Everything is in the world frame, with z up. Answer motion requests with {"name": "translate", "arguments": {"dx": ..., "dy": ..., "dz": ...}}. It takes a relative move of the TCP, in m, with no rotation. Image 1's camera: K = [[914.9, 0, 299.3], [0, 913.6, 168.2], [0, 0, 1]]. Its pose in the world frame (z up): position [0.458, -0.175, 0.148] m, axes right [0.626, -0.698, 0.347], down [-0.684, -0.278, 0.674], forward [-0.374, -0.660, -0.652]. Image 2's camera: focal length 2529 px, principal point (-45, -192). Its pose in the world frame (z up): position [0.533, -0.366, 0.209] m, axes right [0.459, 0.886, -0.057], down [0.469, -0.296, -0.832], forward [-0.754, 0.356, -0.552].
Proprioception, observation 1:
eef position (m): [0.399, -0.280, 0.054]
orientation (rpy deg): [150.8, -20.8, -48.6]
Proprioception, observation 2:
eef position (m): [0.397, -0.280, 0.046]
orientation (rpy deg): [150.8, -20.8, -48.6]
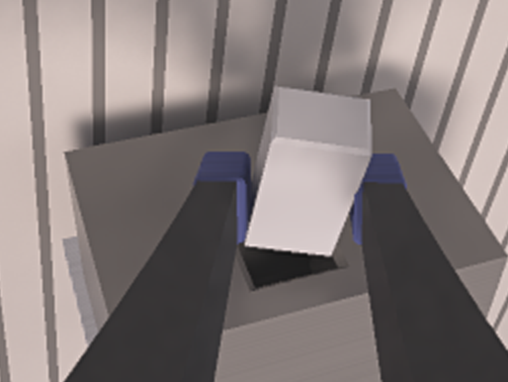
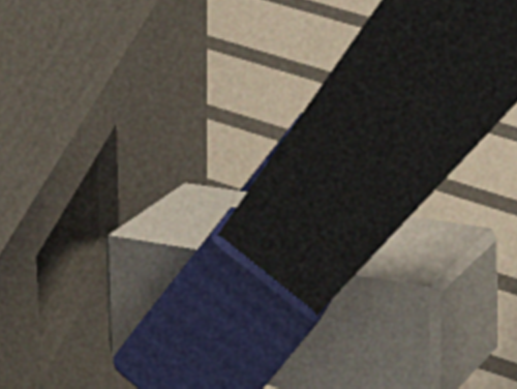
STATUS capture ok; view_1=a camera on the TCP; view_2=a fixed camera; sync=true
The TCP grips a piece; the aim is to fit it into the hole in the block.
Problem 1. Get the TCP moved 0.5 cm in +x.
{"name": "translate", "arguments": {"dx": 0.005, "dy": 0.000, "dz": 0.000}}
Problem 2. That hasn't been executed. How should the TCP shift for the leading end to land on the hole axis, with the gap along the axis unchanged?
{"name": "translate", "arguments": {"dx": 0.000, "dy": 0.000, "dz": 0.000}}
